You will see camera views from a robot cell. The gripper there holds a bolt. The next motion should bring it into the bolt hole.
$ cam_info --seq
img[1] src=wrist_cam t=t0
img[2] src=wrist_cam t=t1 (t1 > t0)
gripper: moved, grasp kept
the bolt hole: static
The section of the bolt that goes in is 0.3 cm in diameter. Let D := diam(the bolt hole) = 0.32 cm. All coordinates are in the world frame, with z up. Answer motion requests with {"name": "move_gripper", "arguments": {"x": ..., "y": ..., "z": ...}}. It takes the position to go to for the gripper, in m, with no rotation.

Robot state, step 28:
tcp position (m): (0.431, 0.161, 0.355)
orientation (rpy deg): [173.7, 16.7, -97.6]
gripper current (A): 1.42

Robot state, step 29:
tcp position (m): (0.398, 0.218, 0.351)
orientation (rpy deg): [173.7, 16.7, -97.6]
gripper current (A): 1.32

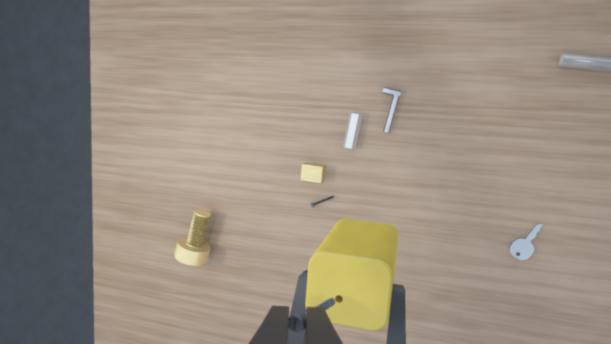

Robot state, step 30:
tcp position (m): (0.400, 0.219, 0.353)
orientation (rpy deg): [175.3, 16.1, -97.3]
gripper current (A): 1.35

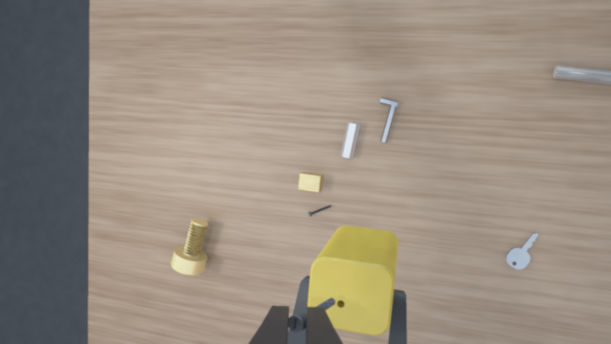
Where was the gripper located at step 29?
(0.398, 0.218, 0.351)
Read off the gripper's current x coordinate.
0.400
